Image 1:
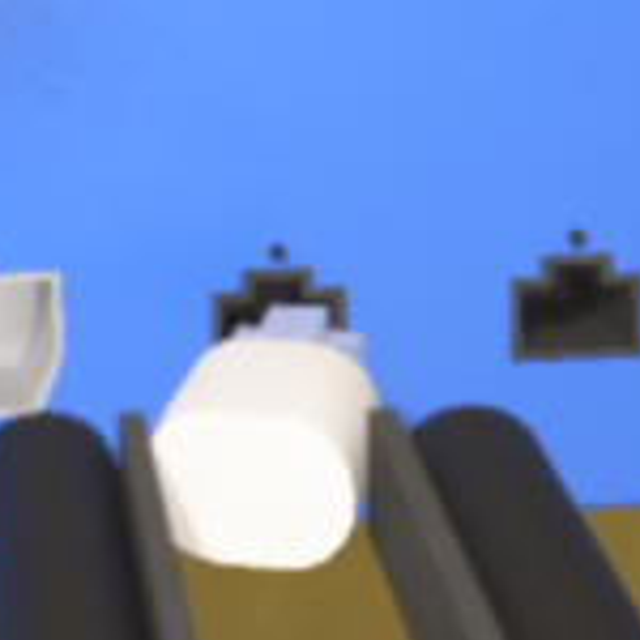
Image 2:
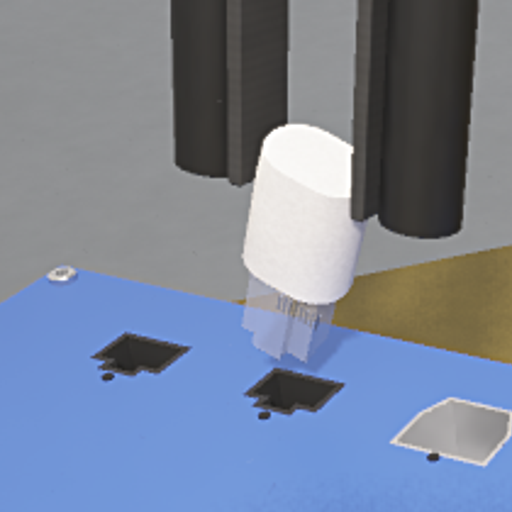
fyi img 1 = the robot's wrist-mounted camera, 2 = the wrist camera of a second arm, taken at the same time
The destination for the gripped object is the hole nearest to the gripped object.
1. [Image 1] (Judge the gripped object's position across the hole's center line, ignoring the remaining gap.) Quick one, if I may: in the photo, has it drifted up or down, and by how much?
Up, 1.2 mm
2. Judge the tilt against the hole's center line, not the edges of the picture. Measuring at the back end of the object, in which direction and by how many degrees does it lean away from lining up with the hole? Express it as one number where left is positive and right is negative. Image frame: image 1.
+24°
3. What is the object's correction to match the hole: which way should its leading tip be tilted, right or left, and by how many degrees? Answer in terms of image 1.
Left, 24 degrees
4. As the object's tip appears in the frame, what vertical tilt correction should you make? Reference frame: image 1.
Tip tilted up
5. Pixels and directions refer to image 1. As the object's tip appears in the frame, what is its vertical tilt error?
Tip tilted down
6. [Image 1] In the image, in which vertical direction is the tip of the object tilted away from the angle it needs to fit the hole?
Down
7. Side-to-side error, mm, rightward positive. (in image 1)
-1.3 mm
